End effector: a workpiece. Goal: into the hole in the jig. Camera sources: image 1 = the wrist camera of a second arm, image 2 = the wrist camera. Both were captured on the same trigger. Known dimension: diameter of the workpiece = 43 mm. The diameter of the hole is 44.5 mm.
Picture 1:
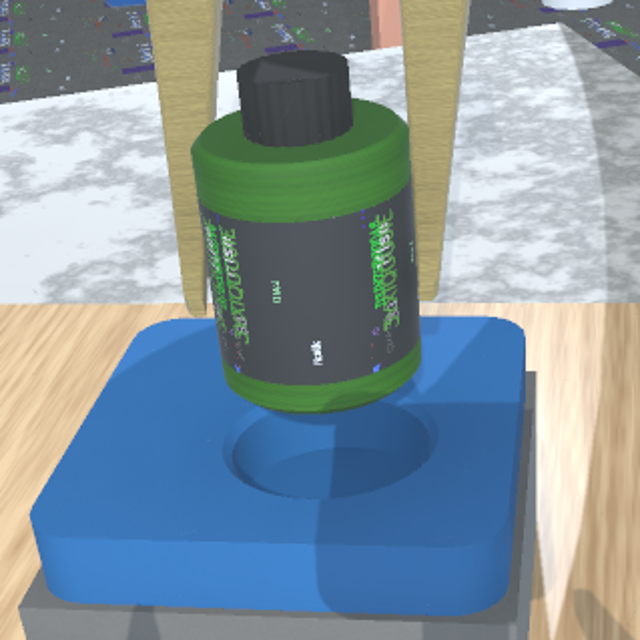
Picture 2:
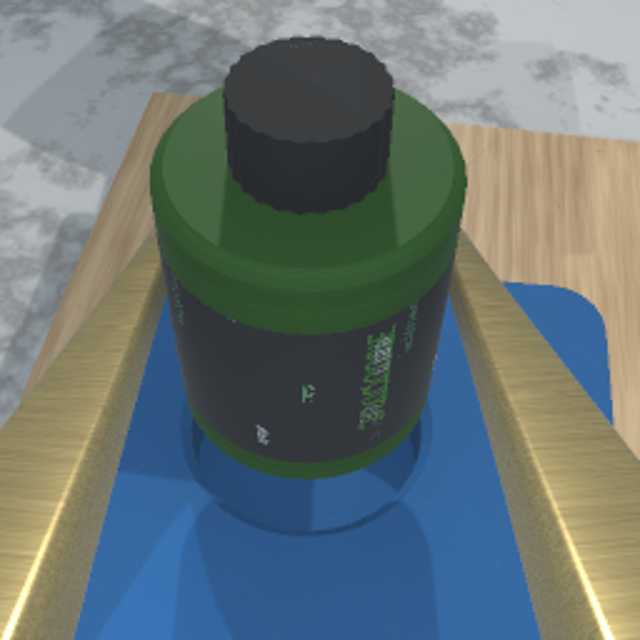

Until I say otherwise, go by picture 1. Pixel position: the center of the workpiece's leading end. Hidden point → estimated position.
(323, 369)

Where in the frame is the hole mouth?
(329, 438)

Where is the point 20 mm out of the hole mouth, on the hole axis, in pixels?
(321, 359)

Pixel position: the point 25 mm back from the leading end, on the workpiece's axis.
(312, 262)

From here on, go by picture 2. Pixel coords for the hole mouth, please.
(306, 422)

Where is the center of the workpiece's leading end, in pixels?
(306, 377)

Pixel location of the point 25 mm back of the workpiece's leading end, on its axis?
(307, 289)

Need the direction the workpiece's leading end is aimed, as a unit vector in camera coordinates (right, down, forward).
[0.00, 0.77, 0.64]

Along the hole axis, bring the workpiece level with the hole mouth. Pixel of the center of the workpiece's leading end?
(306, 425)

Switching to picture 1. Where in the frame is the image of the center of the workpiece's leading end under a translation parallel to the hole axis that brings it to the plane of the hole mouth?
(330, 437)

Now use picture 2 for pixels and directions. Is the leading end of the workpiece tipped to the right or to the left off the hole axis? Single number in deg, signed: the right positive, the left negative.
0

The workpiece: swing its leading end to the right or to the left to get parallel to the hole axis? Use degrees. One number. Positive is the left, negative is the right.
0

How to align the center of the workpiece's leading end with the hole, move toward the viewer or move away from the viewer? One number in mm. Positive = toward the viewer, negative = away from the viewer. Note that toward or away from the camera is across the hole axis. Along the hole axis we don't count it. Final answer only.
-0.8
